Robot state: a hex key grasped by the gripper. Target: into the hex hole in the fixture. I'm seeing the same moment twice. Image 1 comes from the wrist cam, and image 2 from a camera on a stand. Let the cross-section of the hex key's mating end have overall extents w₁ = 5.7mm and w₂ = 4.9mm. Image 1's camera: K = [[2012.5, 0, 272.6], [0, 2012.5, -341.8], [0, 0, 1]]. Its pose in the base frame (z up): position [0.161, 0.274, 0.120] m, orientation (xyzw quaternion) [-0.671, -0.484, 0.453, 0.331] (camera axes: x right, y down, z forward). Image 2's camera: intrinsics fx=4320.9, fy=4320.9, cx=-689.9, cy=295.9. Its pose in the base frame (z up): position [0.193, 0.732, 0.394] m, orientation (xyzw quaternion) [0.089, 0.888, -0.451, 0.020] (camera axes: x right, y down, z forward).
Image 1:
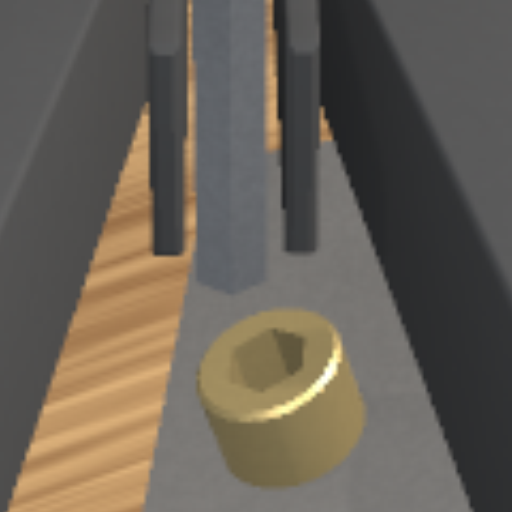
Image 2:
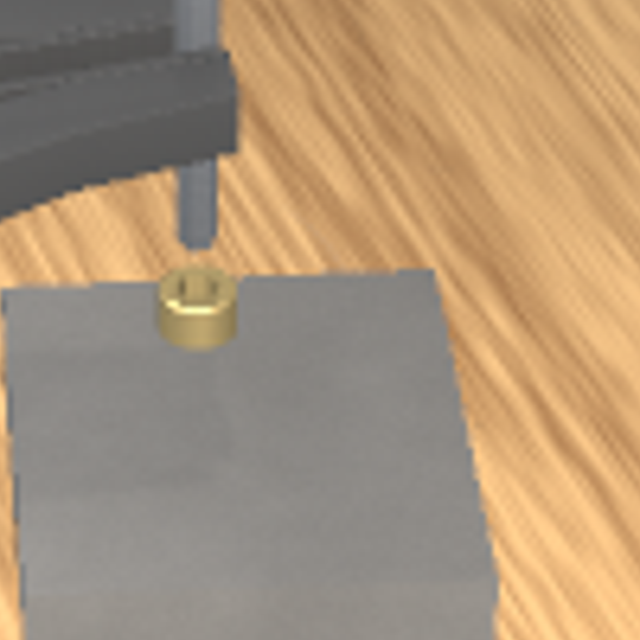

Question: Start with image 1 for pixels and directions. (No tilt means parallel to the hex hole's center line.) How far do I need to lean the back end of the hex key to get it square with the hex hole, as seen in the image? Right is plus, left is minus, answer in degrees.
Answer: -15.5°
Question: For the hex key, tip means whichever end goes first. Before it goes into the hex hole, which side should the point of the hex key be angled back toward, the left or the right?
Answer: It should be angled back toward the right.
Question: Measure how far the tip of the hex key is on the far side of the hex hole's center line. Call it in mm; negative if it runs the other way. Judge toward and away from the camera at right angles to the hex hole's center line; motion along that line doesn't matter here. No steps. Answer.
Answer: -0.1
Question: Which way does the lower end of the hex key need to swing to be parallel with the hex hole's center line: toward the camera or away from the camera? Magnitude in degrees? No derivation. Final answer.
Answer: toward, 7.6 deg
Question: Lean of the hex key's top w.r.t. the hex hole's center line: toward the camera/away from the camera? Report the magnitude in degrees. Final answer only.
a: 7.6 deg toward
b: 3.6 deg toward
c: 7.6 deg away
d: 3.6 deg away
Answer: a
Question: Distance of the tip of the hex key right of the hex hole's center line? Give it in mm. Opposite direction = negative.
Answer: -0.1
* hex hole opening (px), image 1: [266, 359]
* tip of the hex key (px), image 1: [231, 270]
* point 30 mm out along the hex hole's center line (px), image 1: [138, 25]
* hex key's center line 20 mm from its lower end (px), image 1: [229, 43]
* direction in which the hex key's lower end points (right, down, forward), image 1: [0.00, 0.90, 0.44]
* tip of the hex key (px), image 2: [197, 237]
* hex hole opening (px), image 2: [198, 286]
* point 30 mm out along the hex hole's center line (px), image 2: [199, 111]
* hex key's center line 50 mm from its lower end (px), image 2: [198, 10]
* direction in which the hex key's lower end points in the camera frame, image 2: [0.16, 0.58, 0.80]
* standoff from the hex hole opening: 8.5 mm
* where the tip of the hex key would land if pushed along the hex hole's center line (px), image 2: [197, 286]
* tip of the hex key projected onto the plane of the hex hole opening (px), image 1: [265, 360]
